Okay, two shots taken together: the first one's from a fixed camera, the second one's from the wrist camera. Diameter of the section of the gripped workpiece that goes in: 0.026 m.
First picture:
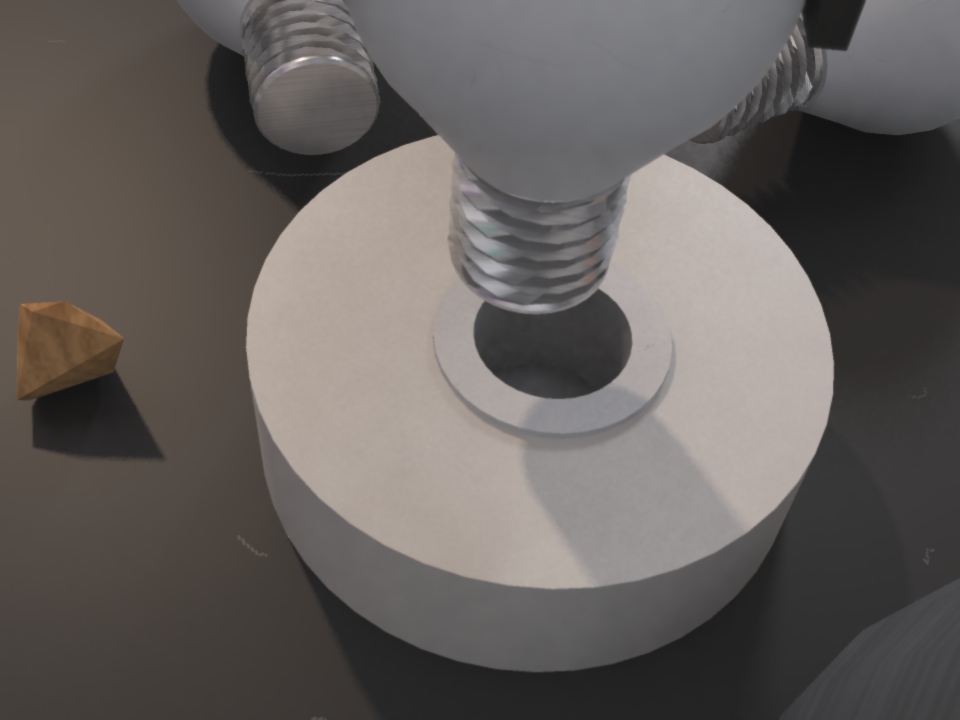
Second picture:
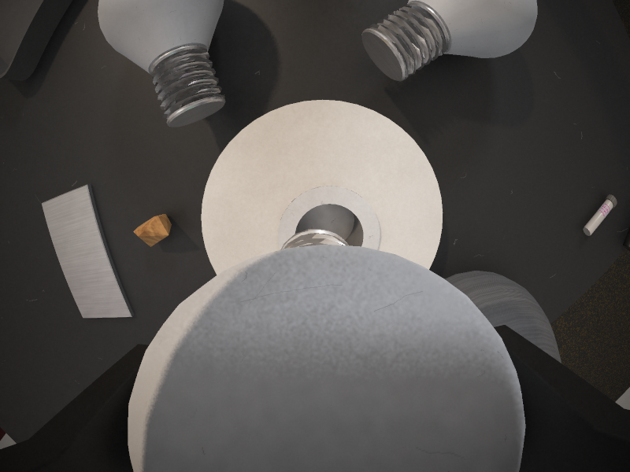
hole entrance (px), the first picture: (552, 334)
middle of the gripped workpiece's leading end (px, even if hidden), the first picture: (529, 253)
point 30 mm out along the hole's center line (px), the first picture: (571, 210)
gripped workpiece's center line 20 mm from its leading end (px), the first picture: (542, 162)
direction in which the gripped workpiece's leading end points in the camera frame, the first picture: [-0.06, 0.58, 0.81]
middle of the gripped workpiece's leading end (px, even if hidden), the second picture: (316, 265)
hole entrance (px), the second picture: (329, 237)
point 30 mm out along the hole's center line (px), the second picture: (335, 269)
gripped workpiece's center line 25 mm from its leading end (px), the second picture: (318, 308)
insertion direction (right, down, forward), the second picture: [-0.01, -0.31, 0.95]
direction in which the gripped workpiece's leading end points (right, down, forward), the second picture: [-0.02, -0.34, 0.94]
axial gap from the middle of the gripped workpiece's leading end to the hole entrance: 21.7 mm
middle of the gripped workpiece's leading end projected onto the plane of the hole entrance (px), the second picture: (315, 243)
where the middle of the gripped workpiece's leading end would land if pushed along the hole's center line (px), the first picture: (519, 339)
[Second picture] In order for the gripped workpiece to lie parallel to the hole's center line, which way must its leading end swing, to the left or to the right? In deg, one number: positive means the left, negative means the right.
0
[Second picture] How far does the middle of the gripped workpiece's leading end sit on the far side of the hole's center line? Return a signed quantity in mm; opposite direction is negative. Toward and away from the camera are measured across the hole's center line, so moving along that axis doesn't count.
+1.5
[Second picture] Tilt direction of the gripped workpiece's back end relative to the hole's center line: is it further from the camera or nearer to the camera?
further
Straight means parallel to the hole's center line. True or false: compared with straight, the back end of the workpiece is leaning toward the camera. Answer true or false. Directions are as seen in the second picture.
false
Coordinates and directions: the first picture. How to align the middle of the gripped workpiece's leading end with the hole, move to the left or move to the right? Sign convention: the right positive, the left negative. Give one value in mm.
+5.5
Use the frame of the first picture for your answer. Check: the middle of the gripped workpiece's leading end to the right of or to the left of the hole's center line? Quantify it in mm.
5.5 mm left
